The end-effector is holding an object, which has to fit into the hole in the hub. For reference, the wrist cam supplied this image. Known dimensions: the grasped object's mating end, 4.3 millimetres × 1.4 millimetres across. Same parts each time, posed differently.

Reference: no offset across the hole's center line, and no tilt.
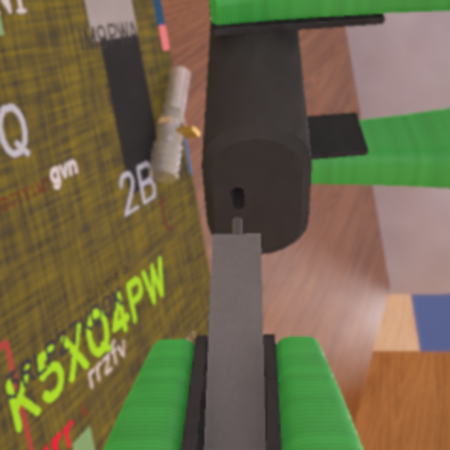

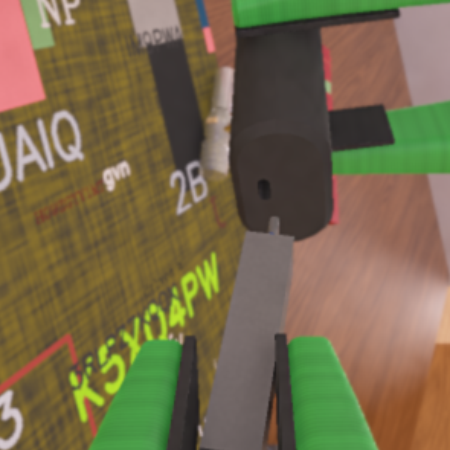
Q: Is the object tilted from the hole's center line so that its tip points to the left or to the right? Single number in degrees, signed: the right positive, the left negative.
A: 8
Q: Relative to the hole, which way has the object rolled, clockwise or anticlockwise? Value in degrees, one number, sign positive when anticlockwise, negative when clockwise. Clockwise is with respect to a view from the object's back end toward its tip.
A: -5
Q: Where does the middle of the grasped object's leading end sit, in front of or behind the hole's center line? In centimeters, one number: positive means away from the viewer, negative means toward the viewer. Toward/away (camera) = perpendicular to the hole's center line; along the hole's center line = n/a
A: -0.46
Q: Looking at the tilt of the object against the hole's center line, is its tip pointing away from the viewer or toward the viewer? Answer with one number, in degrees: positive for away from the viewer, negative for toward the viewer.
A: -1
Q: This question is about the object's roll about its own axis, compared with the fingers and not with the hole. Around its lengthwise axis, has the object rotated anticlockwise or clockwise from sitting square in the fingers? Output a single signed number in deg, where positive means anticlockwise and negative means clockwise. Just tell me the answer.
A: 0
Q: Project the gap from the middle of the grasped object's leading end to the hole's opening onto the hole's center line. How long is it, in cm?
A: 1.14 cm

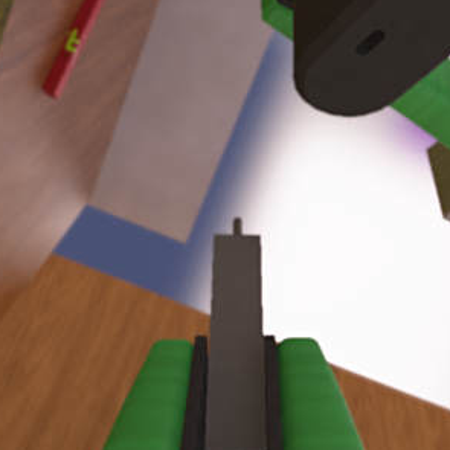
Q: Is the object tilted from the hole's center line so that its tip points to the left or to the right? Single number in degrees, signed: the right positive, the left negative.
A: -3
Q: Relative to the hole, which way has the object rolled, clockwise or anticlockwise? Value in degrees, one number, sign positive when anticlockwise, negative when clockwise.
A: 34
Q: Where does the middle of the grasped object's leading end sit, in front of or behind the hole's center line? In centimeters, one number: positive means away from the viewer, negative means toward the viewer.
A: 2.48
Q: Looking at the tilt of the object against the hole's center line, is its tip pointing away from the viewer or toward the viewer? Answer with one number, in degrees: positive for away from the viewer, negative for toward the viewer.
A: 5
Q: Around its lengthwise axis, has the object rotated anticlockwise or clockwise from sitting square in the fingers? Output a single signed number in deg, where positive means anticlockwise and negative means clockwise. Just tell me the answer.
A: -2
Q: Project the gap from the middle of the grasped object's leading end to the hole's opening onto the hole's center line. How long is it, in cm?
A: 1.19 cm

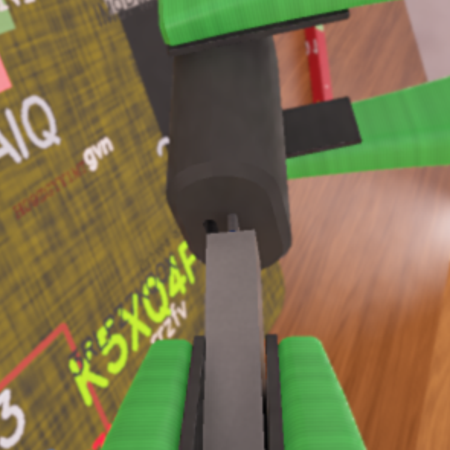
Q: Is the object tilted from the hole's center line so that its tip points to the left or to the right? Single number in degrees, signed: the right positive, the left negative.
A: 0
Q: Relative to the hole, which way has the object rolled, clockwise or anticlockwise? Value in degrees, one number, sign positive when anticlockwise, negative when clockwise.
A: -4
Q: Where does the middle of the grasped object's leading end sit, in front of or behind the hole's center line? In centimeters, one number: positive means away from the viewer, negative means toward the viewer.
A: -0.20
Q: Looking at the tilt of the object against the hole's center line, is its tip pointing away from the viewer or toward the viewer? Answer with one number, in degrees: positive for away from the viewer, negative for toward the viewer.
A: 4
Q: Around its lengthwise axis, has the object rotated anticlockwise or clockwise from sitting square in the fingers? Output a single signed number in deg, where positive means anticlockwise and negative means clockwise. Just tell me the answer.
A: 5
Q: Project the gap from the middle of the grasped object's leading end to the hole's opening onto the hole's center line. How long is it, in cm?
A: 0.03 cm

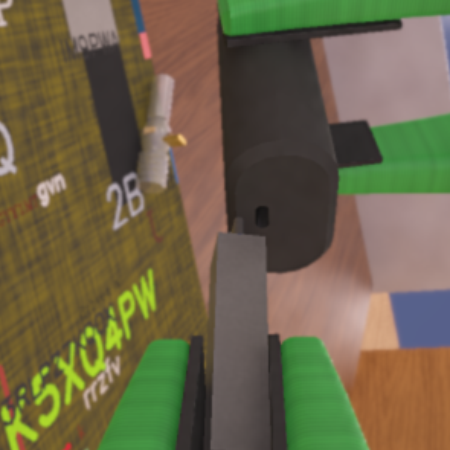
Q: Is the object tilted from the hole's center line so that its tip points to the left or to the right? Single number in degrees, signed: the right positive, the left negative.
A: 3
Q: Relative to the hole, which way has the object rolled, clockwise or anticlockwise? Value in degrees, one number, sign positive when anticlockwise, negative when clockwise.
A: -11
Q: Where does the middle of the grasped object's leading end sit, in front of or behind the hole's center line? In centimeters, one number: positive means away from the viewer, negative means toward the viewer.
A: 0.13
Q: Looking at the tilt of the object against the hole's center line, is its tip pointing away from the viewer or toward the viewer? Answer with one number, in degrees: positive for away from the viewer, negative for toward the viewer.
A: 0
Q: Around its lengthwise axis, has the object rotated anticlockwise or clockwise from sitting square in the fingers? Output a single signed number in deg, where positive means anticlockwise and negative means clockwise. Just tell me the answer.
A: -11
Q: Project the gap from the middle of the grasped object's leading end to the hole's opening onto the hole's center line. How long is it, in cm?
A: 0.02 cm

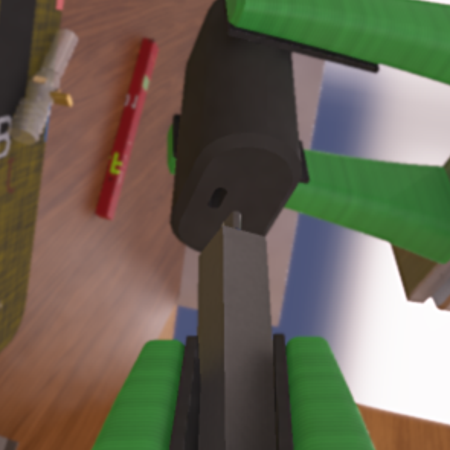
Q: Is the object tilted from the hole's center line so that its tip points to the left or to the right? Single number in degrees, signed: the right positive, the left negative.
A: -2
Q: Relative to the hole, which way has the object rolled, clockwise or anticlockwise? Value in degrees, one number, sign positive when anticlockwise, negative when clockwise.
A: -6
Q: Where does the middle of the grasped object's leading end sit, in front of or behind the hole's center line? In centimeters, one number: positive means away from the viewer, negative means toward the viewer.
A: -0.29
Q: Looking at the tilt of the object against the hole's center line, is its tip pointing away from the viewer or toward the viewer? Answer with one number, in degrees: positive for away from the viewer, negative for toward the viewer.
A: -4
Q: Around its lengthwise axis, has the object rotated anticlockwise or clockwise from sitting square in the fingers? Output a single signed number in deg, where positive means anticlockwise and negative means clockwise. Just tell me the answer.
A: -28
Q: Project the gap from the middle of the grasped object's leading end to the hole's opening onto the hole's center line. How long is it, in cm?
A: 0.66 cm

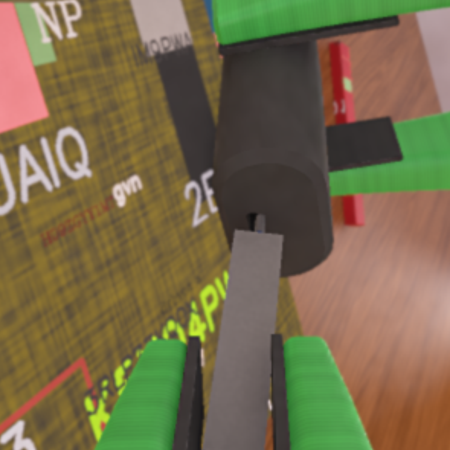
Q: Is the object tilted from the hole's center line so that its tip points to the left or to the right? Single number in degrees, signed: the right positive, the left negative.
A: 4
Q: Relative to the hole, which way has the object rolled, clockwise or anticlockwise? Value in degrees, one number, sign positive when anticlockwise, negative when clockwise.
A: -12
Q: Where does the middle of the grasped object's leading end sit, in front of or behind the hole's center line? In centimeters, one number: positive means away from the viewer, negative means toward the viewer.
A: -0.09
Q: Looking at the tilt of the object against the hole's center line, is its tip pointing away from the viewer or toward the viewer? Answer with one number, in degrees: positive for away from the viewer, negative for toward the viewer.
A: -1
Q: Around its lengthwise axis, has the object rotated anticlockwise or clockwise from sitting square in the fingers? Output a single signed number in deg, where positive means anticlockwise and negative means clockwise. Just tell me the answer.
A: -4
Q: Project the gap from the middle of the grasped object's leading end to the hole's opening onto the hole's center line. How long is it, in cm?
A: 0.06 cm

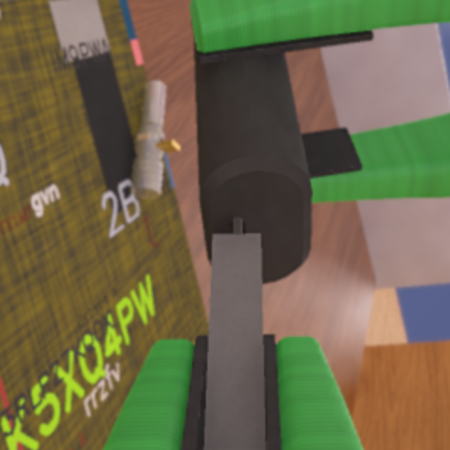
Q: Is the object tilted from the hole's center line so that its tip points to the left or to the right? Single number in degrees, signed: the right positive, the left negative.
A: 4
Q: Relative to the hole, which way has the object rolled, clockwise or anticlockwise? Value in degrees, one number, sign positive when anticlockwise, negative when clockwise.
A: -1
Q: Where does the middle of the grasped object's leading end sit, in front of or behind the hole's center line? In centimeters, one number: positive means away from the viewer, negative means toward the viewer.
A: -0.14
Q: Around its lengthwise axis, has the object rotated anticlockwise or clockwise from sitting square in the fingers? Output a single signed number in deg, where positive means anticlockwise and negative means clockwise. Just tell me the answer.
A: 0
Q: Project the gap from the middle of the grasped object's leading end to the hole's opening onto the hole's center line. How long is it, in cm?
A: 0.02 cm
